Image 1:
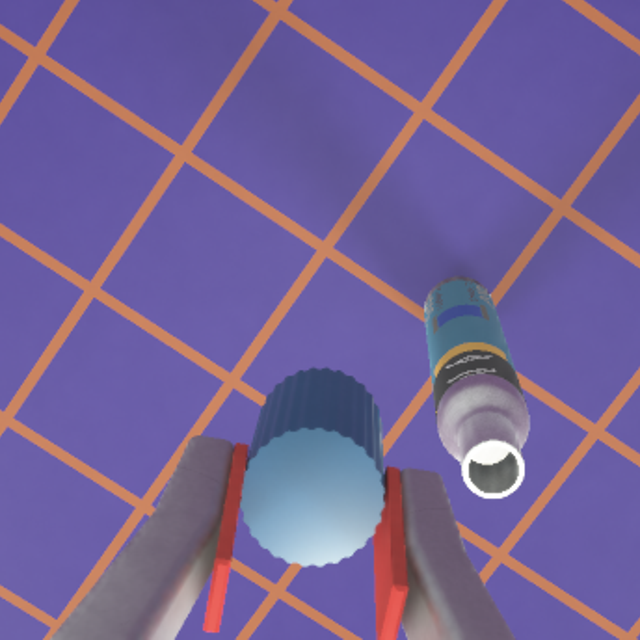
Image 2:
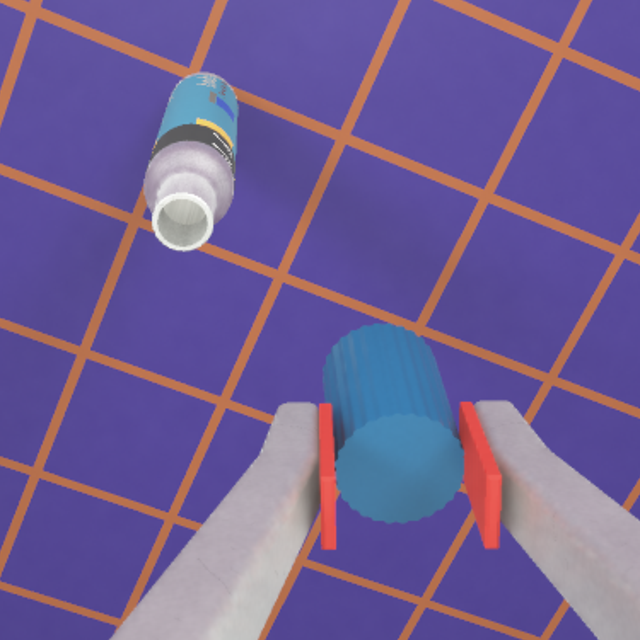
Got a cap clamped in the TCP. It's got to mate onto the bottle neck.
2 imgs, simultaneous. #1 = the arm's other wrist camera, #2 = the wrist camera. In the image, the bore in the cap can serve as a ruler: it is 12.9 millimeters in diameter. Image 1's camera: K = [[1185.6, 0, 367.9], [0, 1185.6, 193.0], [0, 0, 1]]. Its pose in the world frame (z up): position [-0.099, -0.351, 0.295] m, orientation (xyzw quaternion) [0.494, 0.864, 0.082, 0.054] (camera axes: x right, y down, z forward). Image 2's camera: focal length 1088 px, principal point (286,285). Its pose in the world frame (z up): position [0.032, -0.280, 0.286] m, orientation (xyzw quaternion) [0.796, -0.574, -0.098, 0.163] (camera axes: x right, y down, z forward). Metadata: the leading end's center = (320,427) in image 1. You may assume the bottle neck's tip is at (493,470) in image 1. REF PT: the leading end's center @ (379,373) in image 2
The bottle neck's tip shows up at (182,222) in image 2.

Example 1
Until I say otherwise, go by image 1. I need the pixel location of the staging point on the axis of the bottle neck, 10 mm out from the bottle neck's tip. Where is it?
(499,495)
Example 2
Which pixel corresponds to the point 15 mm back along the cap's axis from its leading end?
(315,464)
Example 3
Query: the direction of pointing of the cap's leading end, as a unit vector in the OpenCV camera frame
[0.00, -0.14, 0.99]
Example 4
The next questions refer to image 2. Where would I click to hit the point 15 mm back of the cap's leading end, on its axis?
(390,424)
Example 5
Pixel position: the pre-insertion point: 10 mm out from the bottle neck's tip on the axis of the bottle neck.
(179,241)
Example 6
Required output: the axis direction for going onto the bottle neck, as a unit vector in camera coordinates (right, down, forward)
[-0.03, -0.37, 0.93]
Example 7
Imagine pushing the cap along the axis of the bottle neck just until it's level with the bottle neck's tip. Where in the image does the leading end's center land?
(360,296)
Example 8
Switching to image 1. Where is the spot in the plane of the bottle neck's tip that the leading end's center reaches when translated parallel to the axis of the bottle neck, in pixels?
(329,355)
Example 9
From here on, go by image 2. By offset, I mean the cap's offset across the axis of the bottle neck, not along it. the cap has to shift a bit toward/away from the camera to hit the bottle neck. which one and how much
toward, 17 mm
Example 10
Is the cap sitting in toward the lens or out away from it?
out
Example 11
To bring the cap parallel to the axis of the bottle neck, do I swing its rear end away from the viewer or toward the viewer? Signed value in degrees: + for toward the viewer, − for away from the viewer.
3
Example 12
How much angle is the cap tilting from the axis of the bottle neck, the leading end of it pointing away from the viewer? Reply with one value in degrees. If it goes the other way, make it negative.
-3
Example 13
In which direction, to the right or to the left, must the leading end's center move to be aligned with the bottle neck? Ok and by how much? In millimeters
left, 32 mm
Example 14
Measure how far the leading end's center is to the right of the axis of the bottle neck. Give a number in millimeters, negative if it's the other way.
32
